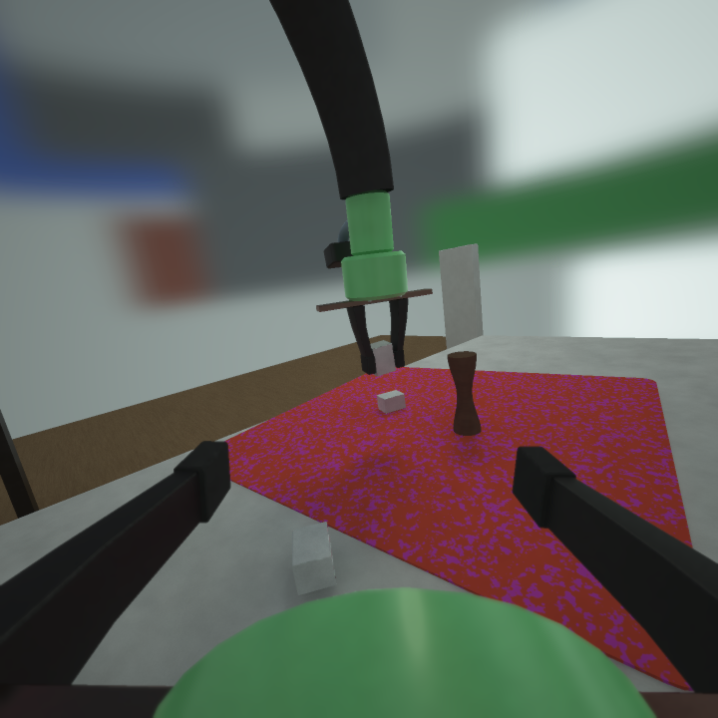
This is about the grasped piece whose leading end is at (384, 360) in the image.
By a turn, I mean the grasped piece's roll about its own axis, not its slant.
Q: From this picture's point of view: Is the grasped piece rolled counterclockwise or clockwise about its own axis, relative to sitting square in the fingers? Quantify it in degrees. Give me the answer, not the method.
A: 4 degrees counterclockwise
